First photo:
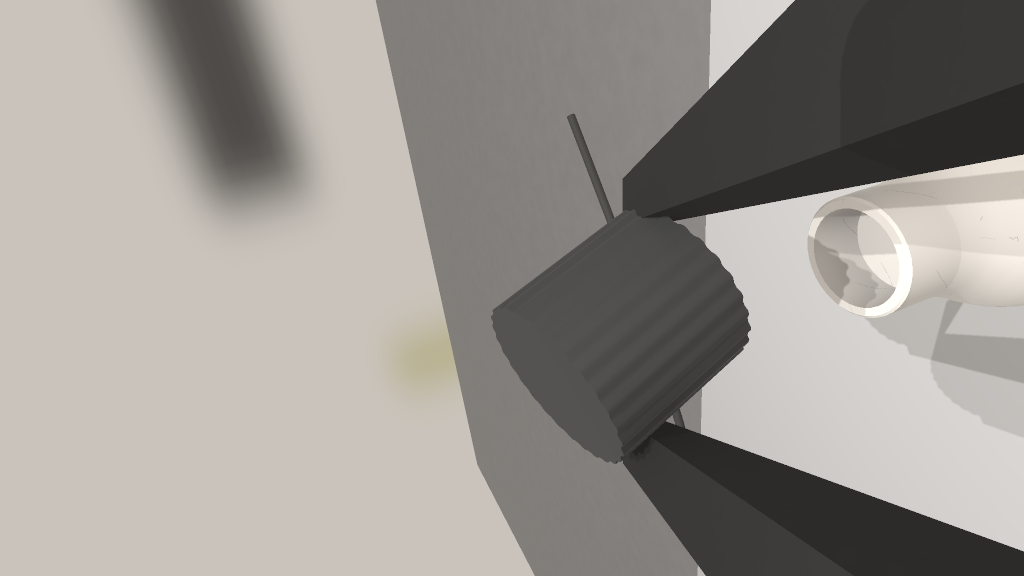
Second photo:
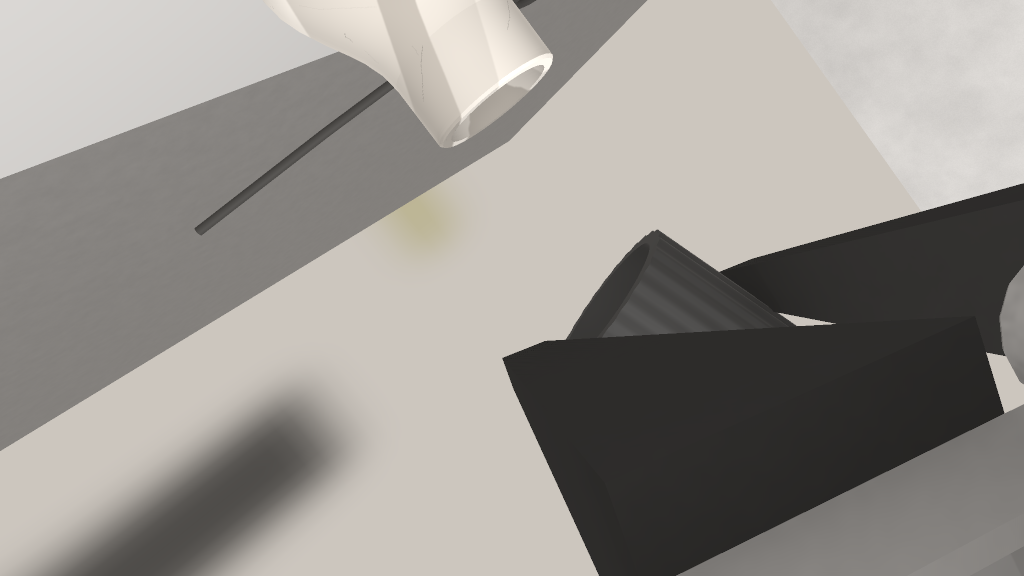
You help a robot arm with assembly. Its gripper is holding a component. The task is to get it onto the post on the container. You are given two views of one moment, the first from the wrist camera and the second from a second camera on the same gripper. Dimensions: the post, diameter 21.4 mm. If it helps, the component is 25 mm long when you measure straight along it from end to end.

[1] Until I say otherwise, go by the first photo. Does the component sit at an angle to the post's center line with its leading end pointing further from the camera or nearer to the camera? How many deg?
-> further, 1 degree
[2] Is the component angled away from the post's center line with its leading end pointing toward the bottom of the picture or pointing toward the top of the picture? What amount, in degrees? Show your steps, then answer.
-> Leading end at (674, 285)
20 mm back along its center line: (580, 362)
If it were straight, that would be at (559, 325)
The difference has a component of 42.9 px toward the bottom of the picture
At about 6.85 px/mm, that's 42.9 / 6.85 = 6.3 mm
Its back end leans asin(6.3 / 20) = 18° that way, so its leading end points toward the top of the picture
Answer: up, 18 degrees
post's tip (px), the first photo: (853, 258)
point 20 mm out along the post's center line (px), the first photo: (757, 294)
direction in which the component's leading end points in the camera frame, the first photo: [0.76, -0.57, 0.29]
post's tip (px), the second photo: (497, 104)
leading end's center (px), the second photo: (602, 305)
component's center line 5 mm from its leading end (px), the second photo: (629, 324)
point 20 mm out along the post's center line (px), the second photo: (577, 211)
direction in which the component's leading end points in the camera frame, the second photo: [-0.83, -0.56, -0.04]
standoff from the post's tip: 33.7 mm
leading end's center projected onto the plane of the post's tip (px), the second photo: (467, 126)
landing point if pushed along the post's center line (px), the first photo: (844, 226)
